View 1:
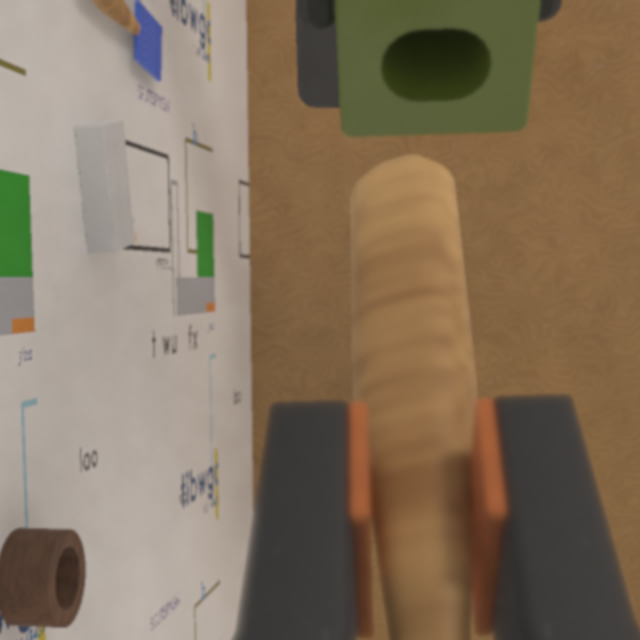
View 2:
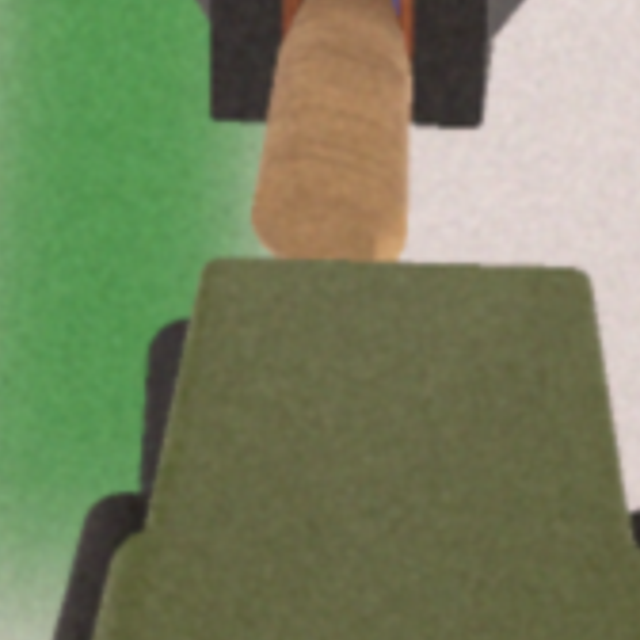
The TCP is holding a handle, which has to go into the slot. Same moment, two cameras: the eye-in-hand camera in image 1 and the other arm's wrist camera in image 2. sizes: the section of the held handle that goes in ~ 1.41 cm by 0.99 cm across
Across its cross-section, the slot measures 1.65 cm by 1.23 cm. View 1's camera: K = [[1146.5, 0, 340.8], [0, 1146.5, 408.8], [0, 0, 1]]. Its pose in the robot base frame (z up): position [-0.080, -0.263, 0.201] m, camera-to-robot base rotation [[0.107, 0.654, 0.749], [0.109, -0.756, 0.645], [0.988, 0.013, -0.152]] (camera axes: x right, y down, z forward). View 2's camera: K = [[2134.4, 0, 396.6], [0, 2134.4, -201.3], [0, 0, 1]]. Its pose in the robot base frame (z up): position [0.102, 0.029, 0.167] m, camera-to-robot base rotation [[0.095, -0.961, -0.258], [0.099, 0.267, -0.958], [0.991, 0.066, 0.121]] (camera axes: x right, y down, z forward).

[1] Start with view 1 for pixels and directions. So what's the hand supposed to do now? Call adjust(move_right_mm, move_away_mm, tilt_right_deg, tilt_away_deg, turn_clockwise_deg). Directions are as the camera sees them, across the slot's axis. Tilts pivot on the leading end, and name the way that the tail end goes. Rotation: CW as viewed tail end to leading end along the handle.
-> adjust(6.1, -0.8, 0, 0, 18)

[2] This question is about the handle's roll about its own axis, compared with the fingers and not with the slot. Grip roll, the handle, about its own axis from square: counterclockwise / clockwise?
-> counterclockwise
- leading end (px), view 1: (401,175)
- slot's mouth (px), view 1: (436,65)
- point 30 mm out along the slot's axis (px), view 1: (449,192)
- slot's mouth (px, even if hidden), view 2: (392,409)
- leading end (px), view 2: (327,243)
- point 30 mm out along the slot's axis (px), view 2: (397,229)
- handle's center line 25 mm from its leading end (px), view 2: (338,125)
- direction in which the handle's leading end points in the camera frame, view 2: [-0.01, 0.26, -0.97]
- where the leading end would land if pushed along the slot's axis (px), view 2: (313,391)
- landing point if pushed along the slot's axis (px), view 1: (395,75)

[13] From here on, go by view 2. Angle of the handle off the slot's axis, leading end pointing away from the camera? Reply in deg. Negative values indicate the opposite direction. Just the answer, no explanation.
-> 0
